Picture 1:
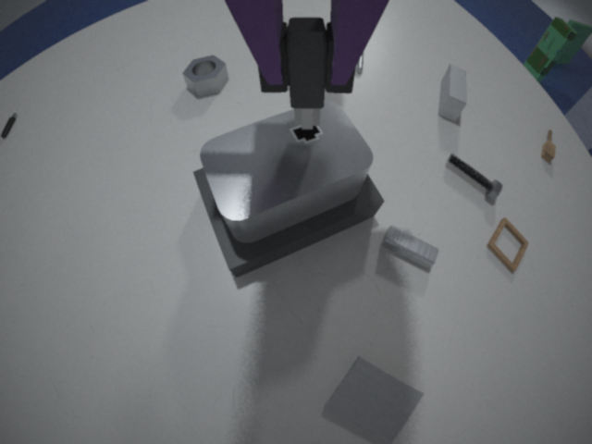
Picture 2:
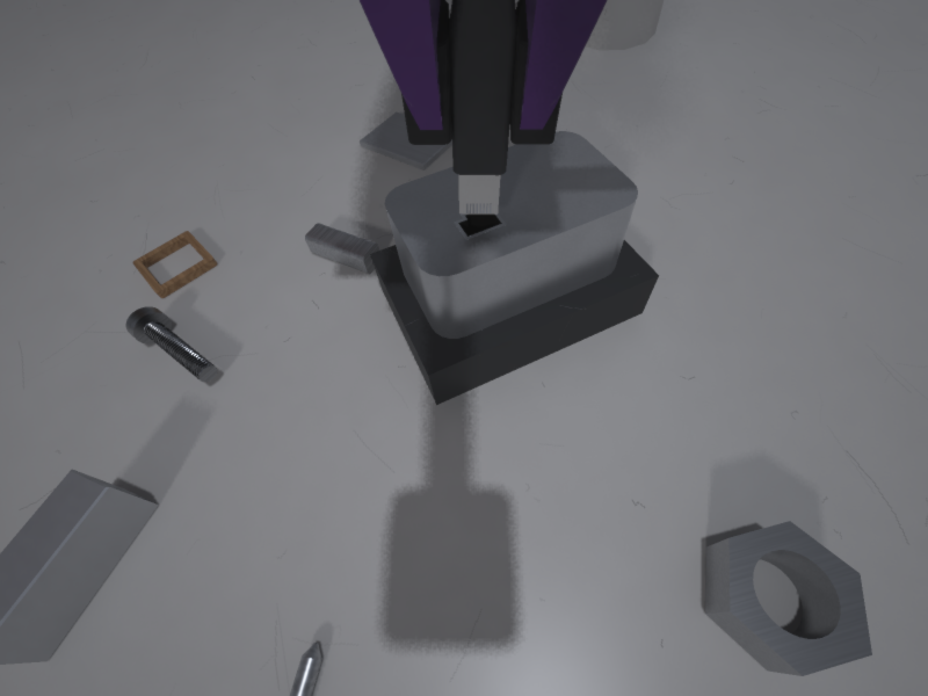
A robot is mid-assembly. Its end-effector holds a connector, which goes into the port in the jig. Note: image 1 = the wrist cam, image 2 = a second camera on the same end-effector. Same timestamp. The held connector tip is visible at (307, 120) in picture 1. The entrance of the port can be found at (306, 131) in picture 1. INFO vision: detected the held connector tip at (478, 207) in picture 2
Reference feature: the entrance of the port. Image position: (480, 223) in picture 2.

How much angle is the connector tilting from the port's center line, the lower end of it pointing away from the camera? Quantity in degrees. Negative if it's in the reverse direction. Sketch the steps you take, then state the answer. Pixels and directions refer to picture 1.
Lower end at (307, 120)
50 mm back along its center line: (306, 35)
If it were straight, that would be at (315, 33)
The difference has a component of 2.1 px closer to the camera
At about 1.46 px/mm, that's 2.1 / 1.46 = 1.4 mm
Its top leans asin(1.4 / 50) = 2° that way, so its lower end points farther from the camera
=> +2
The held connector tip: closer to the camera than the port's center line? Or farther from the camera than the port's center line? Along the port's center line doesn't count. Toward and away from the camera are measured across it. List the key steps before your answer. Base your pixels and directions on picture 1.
Picture 1: lower end at (307, 120), port at (306, 131)
Picture 2: lower end at (478, 207), port at (480, 223)
Let g be the gap along the axis, d the offset away from picture 1's camera, and s the offset to the right in picture 1
s ≈ 0.1 mm
In picture 1 it looks 5.3 mm out along the axis: 0.62 g + 0.78 d = 5.3
In picture 2 it looks 4.7 mm out along the axis: 0.75 g - 0.66 d + 0.07 s = 4.7
Solving: g = 7.2 mm, d = 1.1 mm
=> Farther
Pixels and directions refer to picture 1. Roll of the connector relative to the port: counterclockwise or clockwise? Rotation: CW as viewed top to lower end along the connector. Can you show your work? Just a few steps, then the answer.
Across its lower end, its midline runs from (295, 120) to (319, 120)
Matched to the port, that would run from (296, 124) to (318, 116)
So it's rolled about 27° clockwise
=> Clockwise
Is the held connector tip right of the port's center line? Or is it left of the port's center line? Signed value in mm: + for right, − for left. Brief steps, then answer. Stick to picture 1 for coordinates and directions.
Lower end at (307, 120), port at (306, 131)
Gap along the axis ≈ 7.2 mm
Pushed straight in, it lands at (306, 129)
Its miss has a component of 0.1 px right
Scale that way ≈ 2.01 px/mm
Offset = 0.1 / 2.01 = 0.0 mm
=> 0.0
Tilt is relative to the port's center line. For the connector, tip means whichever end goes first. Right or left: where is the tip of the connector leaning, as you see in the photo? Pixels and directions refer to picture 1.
right
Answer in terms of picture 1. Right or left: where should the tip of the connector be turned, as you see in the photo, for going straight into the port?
left
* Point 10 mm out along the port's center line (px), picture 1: (307, 118)
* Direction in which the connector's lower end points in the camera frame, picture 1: [0.04, 0.33, 0.94]
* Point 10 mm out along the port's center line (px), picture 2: (478, 197)
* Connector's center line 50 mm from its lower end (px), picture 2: (483, 13)
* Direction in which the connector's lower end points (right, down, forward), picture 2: [0.01, 0.56, 0.83]
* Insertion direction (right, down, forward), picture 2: [0.07, 0.54, 0.84]
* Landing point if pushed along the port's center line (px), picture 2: (479, 225)
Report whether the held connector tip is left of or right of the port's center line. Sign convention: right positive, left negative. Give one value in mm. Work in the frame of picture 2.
-0.2
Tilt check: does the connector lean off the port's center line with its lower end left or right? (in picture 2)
Left
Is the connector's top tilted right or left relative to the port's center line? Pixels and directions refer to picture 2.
Right
